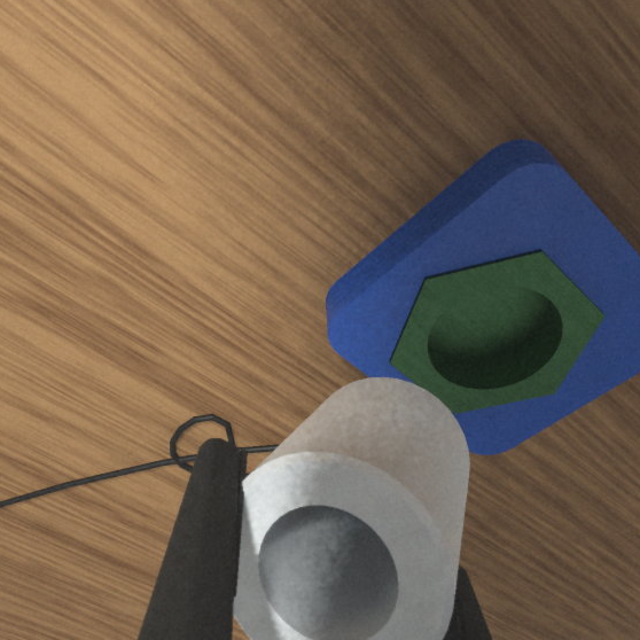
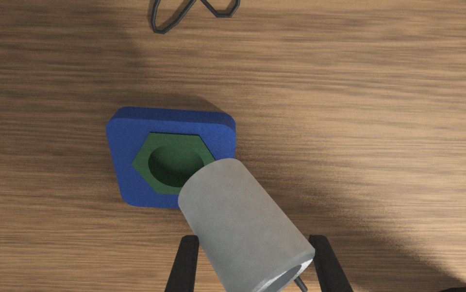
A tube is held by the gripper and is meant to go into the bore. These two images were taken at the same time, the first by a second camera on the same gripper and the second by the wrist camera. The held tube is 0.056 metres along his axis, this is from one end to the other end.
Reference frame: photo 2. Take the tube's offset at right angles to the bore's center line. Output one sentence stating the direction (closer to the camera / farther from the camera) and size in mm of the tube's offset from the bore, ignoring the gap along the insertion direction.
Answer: The tube is 30 mm closer to the camera.

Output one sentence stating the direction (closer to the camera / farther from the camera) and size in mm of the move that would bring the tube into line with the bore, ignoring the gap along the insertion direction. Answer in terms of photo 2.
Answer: Move it 30 mm farther from the camera.
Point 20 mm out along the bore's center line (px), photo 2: (171, 186)

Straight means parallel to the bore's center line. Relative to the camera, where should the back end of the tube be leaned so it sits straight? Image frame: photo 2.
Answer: Toward the camera

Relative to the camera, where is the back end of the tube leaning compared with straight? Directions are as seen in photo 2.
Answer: Away from the camera
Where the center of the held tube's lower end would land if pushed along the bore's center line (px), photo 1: (367, 339)
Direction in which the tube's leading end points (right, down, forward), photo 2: [-0.53, -0.61, 0.58]
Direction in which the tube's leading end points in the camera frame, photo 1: [0.31, -0.09, 0.95]
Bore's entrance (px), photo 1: (494, 340)
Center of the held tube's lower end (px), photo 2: (213, 187)

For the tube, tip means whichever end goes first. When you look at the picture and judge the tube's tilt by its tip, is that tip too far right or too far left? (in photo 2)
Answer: The tip is too far left.

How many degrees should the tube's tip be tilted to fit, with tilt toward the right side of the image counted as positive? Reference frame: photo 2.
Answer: 33.8°
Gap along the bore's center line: 46 mm
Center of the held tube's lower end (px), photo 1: (385, 457)
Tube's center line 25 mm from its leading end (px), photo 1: (364, 498)
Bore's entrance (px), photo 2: (176, 167)
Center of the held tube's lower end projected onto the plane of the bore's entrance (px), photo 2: (217, 139)
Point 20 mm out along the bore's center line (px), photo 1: (513, 386)
